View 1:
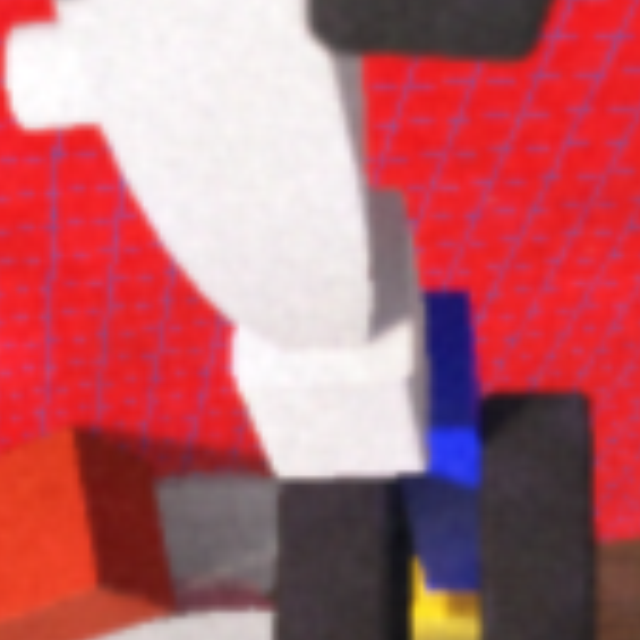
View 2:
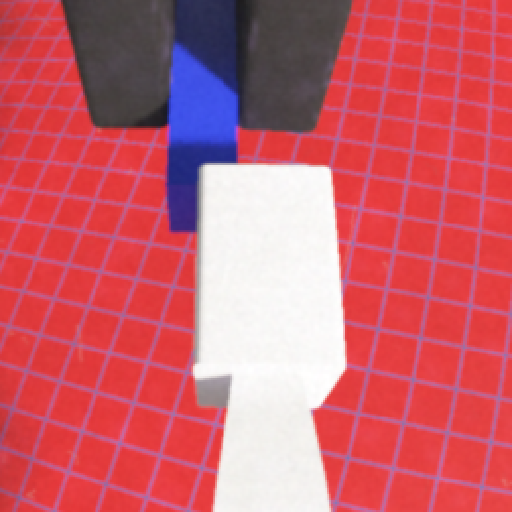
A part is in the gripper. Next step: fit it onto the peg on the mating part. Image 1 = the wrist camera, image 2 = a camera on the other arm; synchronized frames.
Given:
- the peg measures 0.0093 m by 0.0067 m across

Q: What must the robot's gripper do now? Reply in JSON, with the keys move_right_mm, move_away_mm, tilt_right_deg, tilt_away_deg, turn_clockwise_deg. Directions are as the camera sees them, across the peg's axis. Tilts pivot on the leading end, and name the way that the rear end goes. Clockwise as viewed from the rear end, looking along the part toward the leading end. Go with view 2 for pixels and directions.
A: {"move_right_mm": -5.6, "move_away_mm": 3.6, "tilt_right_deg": 0, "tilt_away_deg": 0, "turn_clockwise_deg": 1}
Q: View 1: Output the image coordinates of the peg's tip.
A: (426, 346)
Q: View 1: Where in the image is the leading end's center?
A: (351, 388)
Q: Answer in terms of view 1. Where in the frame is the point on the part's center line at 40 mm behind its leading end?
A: (269, 102)
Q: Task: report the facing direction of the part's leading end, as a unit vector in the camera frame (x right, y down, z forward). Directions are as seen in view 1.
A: [0.23, 0.30, 0.93]
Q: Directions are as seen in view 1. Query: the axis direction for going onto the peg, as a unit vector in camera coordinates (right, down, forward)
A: [0.23, 0.30, 0.93]
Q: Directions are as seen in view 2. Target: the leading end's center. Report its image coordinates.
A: (260, 205)
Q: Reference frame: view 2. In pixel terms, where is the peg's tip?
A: (201, 211)
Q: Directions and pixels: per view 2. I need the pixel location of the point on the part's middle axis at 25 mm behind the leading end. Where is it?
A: (263, 481)
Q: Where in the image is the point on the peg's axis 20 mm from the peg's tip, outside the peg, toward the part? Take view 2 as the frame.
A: (197, 411)
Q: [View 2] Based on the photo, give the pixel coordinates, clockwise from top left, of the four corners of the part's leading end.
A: (198, 162), (331, 164), (309, 240), (201, 239)
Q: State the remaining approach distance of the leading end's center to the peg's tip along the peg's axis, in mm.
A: 1 mm
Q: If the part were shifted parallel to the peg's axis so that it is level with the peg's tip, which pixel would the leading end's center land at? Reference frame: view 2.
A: (259, 191)
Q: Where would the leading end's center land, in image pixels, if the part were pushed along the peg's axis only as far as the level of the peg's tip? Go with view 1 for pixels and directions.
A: (353, 396)
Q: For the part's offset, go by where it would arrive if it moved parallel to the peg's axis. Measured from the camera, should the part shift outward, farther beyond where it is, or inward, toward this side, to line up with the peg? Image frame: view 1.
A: Outward
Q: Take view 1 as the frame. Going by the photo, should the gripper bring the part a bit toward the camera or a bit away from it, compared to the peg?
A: A bit away from the camera, 3 mm.
